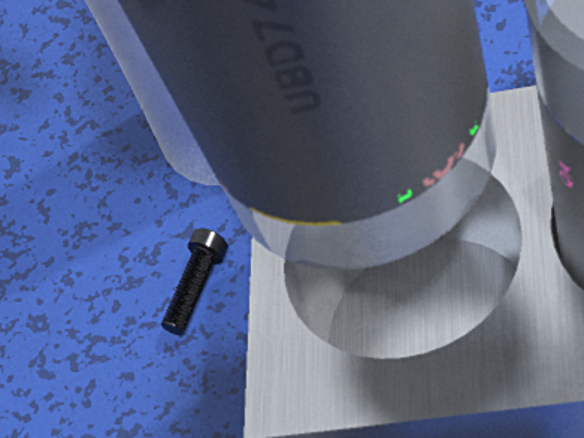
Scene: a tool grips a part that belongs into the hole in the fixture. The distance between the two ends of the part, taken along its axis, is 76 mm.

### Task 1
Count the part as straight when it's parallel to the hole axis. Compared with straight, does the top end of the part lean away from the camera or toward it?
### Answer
away
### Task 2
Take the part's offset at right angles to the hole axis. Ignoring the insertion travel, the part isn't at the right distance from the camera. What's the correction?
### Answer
Move it farther from the camera.
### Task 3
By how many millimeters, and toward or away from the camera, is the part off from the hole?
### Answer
3.6 mm toward the camera.
